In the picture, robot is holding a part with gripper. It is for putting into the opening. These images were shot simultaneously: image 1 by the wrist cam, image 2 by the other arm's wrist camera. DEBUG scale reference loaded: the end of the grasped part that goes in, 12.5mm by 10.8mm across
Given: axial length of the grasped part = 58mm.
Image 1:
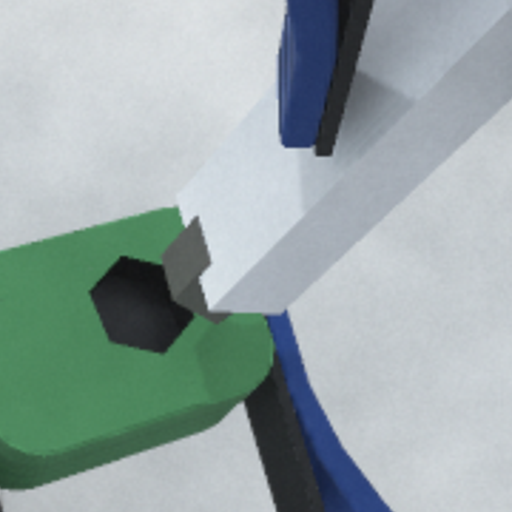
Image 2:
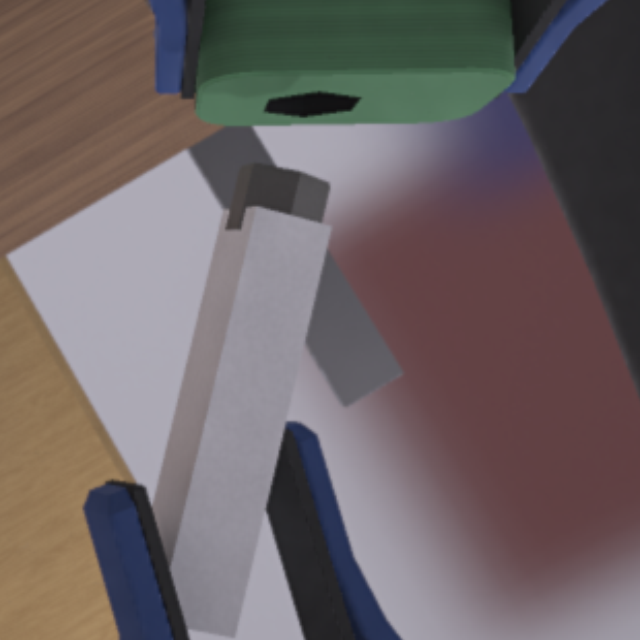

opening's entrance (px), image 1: (142, 304)
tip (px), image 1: (202, 281)
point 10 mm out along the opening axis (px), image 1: (165, 272)
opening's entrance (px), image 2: (311, 105)
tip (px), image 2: (285, 173)
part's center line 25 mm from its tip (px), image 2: (241, 358)
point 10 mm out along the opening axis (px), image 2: (313, 177)
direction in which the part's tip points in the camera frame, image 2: [0.24, -0.97, 0.05]
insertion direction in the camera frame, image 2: [-0.01, -0.99, 0.14]
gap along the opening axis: 9.9 mm
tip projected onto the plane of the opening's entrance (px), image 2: (283, 101)
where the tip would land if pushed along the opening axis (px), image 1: (177, 312)

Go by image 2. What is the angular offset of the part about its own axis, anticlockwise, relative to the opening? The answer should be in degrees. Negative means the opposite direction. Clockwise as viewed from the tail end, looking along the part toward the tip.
-12.3

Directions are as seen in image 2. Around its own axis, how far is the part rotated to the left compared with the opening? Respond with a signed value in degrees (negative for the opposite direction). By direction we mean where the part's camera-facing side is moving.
-12.3

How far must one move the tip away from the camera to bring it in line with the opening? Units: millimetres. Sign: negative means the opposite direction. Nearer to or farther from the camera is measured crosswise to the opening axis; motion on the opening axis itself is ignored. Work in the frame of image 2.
3.0

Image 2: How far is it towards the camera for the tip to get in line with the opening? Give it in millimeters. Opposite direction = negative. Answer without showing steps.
-3.0

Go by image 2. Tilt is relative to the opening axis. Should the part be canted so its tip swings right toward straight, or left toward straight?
Left

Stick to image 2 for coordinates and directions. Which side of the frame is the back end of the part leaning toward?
Left

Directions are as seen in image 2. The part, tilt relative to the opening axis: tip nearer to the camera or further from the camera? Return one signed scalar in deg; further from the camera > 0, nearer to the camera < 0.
-2.3

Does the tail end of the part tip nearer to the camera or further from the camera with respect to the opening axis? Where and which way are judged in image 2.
further

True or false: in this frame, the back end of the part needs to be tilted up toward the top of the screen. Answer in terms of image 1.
False

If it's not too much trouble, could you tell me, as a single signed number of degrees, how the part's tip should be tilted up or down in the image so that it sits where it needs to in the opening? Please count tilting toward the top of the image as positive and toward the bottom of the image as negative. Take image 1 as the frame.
+9.6°
